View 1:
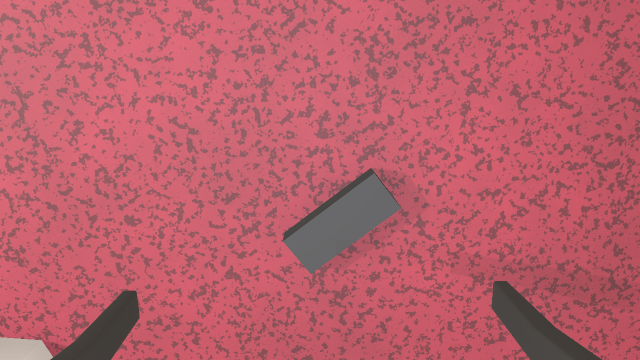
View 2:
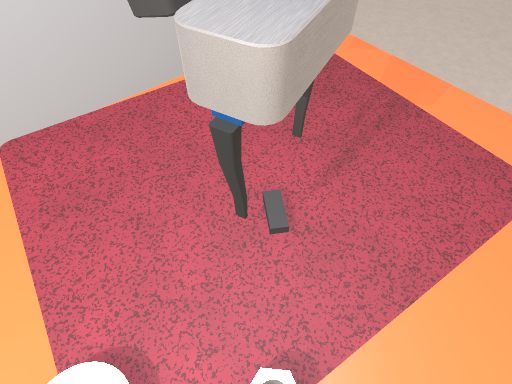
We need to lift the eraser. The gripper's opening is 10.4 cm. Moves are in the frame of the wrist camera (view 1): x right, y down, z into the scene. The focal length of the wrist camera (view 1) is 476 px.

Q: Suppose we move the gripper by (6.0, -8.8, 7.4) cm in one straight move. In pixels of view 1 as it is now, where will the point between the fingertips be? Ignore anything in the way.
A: (450, 62)

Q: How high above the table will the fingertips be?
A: -1.0 cm

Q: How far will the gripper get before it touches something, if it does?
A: About 11.6 cm
